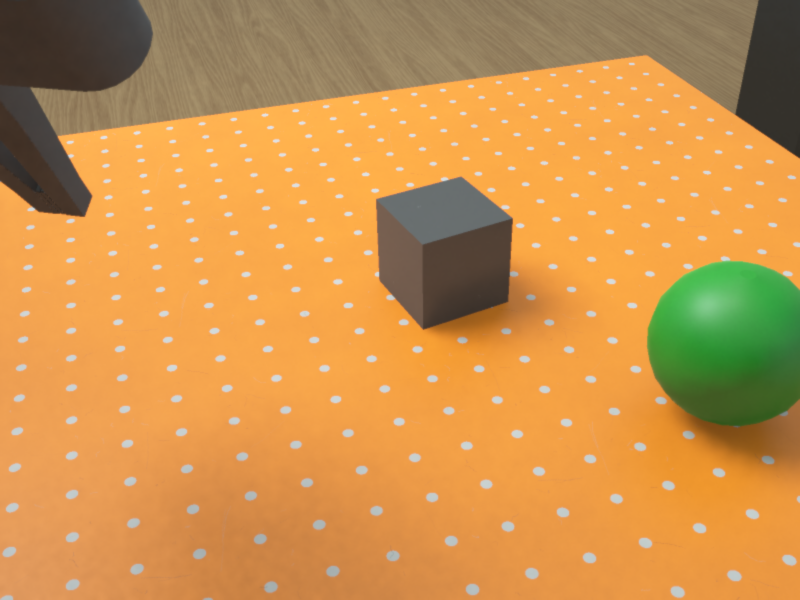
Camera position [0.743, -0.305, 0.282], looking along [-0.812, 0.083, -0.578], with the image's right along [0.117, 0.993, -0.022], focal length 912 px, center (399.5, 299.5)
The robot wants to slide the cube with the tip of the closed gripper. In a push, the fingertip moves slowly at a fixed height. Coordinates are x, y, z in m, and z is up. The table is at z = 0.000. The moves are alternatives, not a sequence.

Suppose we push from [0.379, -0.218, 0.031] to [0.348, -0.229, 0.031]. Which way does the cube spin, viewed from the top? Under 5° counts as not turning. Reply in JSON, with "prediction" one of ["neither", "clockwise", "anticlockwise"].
{"prediction": "anticlockwise"}

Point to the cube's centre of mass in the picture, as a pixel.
[442, 251]

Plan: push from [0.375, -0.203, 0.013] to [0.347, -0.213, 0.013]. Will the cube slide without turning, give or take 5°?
No
